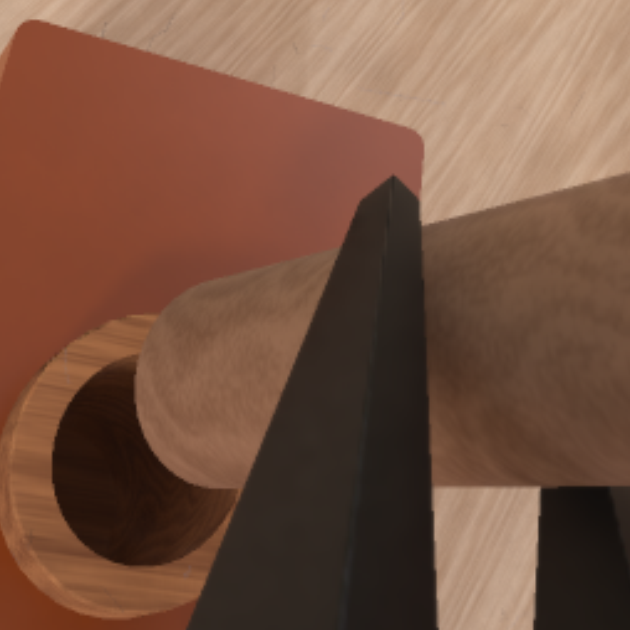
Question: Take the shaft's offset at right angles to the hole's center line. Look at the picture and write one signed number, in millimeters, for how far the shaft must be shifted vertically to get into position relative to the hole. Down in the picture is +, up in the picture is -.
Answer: +4.4 mm
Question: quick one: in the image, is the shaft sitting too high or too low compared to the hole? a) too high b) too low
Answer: a
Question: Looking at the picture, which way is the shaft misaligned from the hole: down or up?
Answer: Up
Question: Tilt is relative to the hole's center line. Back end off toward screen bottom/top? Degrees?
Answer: Toward screen bottom, 9°
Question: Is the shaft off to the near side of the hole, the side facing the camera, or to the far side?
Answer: far
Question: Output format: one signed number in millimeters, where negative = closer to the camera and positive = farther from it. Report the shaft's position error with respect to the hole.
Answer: 9.0
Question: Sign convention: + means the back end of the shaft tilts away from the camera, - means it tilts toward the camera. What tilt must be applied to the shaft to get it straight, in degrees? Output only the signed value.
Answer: -3
